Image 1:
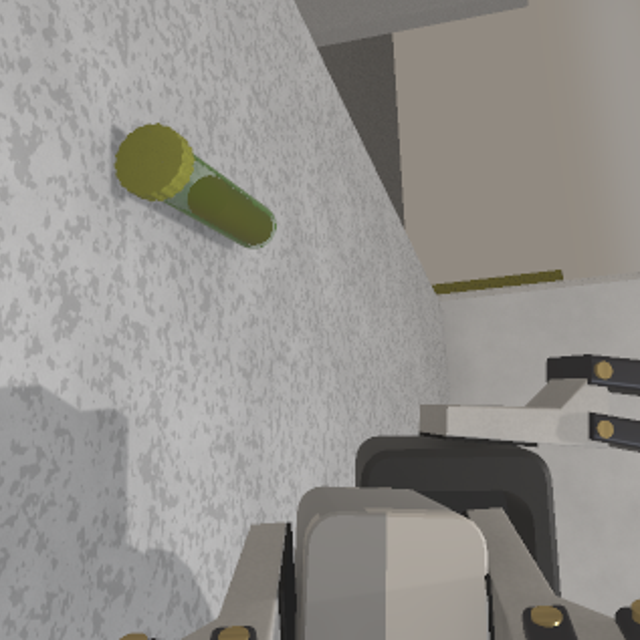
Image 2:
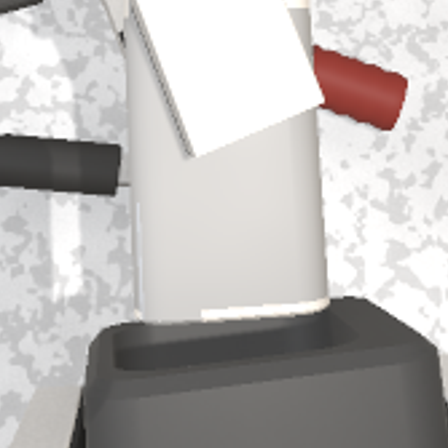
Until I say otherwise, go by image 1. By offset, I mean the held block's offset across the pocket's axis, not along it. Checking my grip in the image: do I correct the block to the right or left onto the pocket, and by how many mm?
Right, 24 mm

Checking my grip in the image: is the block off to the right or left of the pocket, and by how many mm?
Left, 24 mm

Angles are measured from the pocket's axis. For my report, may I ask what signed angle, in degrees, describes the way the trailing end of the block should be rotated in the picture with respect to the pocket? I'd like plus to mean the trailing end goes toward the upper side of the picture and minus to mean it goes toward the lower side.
-2°

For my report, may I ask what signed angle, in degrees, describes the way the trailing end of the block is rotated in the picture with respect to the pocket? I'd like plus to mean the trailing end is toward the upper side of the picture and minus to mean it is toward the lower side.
+2°

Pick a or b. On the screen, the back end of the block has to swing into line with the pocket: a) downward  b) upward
a

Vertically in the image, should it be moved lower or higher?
Lower

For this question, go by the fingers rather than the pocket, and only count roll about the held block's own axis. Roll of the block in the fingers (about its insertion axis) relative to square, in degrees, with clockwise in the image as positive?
6°

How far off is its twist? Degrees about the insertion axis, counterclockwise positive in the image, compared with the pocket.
-2

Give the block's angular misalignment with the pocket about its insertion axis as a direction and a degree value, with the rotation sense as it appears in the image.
clockwise 2 deg

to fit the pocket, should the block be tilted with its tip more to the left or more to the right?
right

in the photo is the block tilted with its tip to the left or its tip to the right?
left
